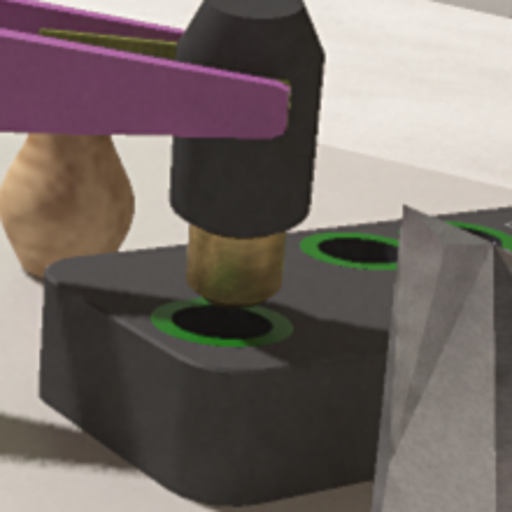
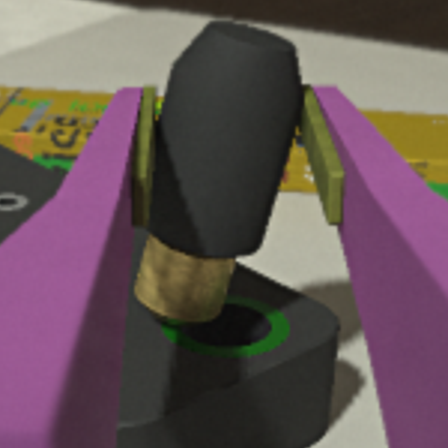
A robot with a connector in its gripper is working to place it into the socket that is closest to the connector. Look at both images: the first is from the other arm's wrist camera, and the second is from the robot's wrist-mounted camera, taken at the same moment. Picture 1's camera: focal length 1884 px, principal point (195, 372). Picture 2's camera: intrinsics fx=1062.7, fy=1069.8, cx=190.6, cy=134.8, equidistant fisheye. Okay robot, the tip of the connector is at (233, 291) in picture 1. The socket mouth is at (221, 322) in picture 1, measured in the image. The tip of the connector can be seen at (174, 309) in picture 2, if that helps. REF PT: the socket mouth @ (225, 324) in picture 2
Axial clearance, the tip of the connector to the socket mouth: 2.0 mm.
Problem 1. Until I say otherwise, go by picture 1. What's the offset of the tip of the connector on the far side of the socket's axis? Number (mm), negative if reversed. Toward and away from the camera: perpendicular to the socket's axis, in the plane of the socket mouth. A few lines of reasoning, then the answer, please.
Picture 1: tip at (233, 291), socket at (221, 322)
Picture 2: tip at (174, 309), socket at (225, 324)
Let g be the gap along the axis, d the offset away from picture 1's camera, and s the offset to the right in picture 1
s ≈ 1.2 mm
In picture 1 it looks 4.4 mm out along the axis: 0.95 g + 0.33 d = 4.4
In picture 2 it looks -7.7 mm across the axis (right is positive): -0.99 d - 0.15 s = -7.7
Solving: g = 2.0 mm, d = 7.6 mm
Answer: 7.6
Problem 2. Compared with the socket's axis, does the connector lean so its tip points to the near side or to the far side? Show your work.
If it were straight, the connector would be seen about 72° from end-on
It's seen about 59° from end-on
Its upper end leans 72 - 59 = 13° to the near side, so its tip points to the far side
Answer: Far side
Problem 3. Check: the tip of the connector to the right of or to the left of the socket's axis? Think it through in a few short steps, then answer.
Tip at (233, 291), socket at (221, 322)
Gap along the axis ≈ 2.0 mm
Pushed straight in, it lands at (231, 305)
Its miss has a component of 8.5 px right
Scale that way ≈ 7.29 px/mm
Offset = 8.5 / 7.29 = 1.2 mm
Answer: Right
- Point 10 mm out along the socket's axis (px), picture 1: (228, 251)
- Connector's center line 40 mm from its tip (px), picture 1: (253, 21)
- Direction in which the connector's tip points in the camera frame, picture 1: [-0.05, 0.84, 0.55]
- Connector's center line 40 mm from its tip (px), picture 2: (246, 55)
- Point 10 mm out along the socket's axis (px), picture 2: (228, 264)
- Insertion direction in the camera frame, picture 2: [-0.04, 0.95, 0.32]
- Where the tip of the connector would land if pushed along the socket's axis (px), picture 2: (174, 321)
